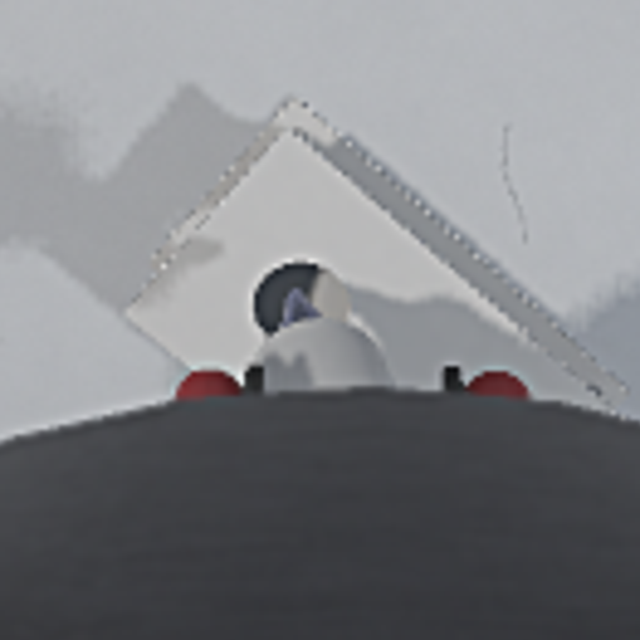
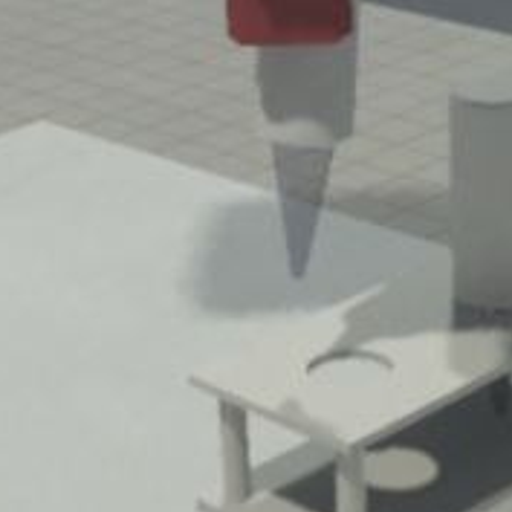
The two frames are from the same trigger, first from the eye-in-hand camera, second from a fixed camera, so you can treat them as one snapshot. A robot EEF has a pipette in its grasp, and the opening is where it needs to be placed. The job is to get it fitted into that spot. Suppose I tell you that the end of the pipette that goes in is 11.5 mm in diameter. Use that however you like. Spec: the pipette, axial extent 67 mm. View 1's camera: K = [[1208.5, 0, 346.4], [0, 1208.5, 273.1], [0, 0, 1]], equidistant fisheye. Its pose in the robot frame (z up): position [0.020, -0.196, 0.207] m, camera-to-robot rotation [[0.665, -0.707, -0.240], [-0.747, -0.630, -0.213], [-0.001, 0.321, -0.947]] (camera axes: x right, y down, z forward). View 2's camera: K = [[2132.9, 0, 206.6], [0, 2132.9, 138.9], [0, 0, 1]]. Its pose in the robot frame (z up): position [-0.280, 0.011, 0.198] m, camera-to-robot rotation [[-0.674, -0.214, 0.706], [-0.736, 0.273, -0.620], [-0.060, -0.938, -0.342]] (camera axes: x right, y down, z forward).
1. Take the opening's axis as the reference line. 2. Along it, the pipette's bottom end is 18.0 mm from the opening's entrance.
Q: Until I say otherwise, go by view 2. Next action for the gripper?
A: Swing the pipette's rear end 5° to the left and 8° nearer to the camera, pivoting on its tip. Move the pipette 0.0086 m to the right. Then guide it straight in.
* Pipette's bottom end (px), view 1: (295,296)
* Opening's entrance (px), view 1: (301,308)
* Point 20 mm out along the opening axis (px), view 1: (296,357)
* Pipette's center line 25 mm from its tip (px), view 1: (316,378)
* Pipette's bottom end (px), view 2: (297,276)
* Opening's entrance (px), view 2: (349,368)
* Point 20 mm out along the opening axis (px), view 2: (345,265)
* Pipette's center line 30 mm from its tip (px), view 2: (304,111)
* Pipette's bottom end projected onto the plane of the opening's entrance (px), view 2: (302,368)
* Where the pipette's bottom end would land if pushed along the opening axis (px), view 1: (300,257)
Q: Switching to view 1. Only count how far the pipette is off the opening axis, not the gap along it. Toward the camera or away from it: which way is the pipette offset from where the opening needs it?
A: Toward
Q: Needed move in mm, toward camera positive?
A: -8.5 mm
